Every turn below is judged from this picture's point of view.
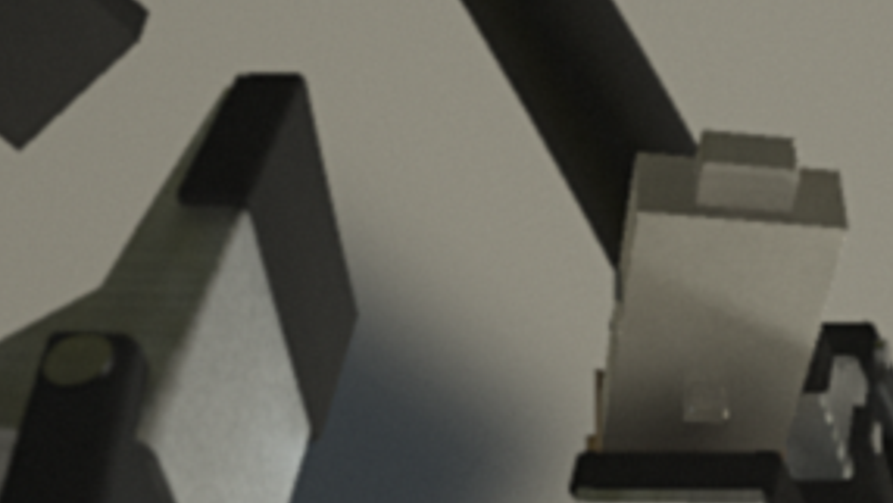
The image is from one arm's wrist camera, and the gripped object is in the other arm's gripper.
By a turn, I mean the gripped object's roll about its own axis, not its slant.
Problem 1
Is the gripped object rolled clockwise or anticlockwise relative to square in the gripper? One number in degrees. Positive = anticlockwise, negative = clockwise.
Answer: 11.0
